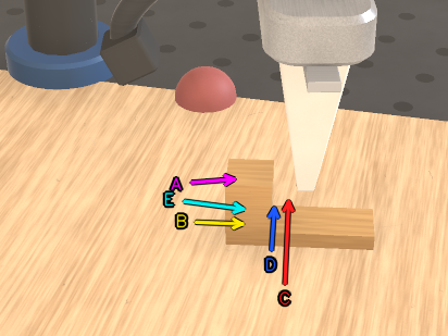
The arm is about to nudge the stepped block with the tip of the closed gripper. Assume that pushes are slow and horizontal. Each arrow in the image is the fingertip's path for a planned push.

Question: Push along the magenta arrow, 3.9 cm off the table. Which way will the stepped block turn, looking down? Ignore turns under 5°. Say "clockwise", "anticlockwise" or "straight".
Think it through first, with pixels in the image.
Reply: The push goes from (192, 182) to (233, 179).
In the image, it goes mostly right.
The center of mass is at (274, 210). Projected to the push's height, it's at (275, 178).
The push's line passes through the center of mass.
Pushing right, through the center of mass, slides it with almost no turn.
Answer: straight
